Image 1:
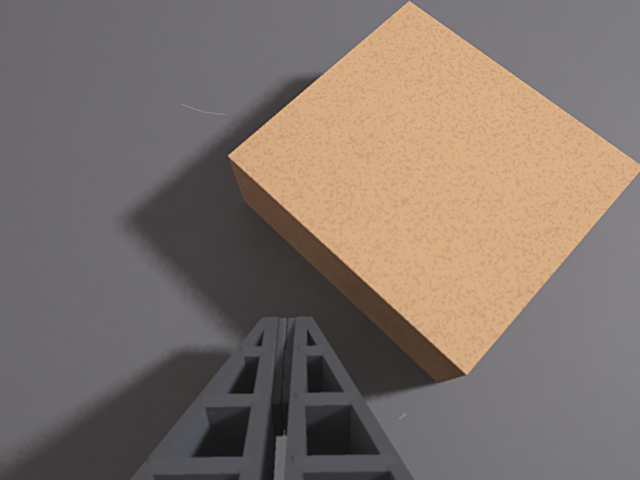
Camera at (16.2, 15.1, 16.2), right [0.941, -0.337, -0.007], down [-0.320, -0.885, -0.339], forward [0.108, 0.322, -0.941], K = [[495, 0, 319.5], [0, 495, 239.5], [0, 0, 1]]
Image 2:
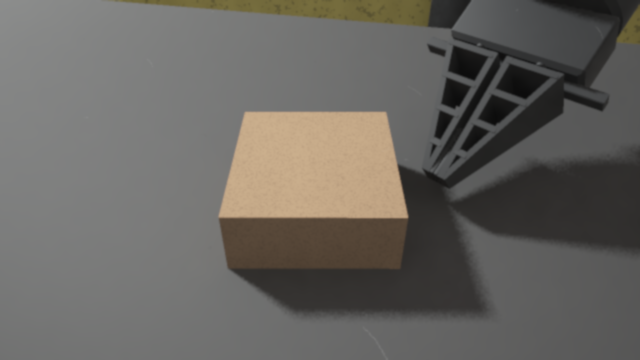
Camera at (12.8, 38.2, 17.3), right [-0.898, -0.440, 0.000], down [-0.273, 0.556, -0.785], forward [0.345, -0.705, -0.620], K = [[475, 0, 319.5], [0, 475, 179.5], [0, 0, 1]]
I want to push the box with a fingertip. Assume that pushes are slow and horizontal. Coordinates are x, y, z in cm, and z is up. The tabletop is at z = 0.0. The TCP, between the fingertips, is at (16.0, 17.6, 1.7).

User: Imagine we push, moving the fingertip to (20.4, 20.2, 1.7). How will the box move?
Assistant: It slides along with almost no turn.
